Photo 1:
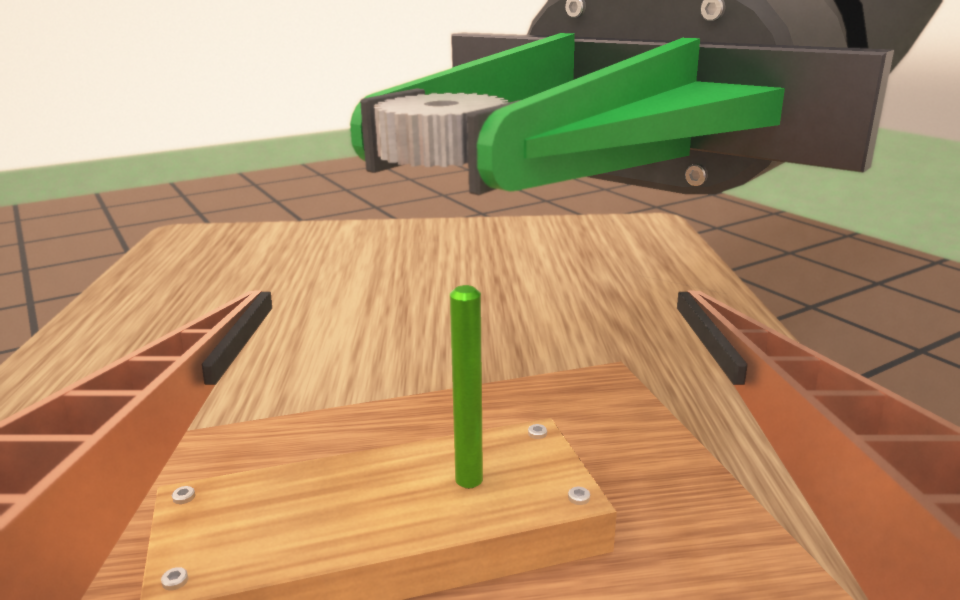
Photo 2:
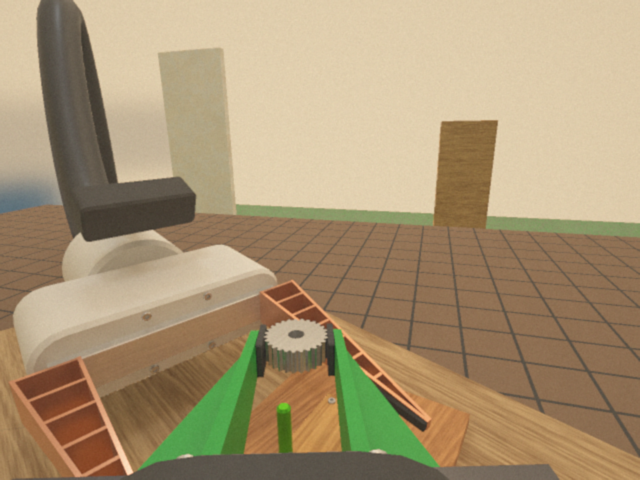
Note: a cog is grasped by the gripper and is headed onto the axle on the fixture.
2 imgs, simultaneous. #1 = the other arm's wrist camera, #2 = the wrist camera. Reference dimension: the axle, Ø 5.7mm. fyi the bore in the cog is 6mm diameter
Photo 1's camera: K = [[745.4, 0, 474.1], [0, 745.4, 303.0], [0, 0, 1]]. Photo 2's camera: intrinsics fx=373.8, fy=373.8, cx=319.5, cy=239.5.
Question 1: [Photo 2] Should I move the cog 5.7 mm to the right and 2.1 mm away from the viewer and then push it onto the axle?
Not yet. That move goes the wrong way. Shift the cog 5.7 mm to the left and 2.1 mm away from the viewer. Then slide it straight on.
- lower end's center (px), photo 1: [443, 151]
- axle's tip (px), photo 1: [465, 289]
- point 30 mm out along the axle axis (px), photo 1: [461, 120]
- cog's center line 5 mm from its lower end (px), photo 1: [442, 122]
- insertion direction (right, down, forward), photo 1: [0.01, 0.91, 0.41]
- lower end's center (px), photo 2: [296, 354]
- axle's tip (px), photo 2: [283, 406]
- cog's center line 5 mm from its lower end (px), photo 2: [296, 342]
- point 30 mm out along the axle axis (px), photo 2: [280, 336]
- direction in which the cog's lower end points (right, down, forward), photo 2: [0.00, 0.96, 0.28]
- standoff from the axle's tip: 23.8 mm
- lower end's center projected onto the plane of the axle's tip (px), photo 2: [298, 408]
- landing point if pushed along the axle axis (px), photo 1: [447, 278]
